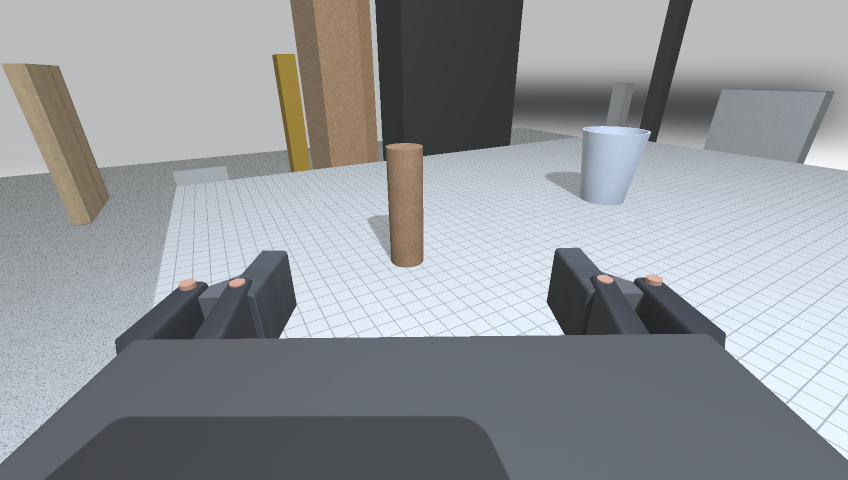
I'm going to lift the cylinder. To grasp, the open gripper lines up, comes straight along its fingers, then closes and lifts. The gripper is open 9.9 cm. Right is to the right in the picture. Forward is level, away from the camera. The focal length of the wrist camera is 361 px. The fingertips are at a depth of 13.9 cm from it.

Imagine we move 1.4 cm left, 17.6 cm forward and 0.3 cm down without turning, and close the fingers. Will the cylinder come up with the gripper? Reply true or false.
false

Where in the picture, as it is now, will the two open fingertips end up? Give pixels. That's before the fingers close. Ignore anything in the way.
[346, 173] and [465, 172]

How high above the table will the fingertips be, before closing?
9.6 cm
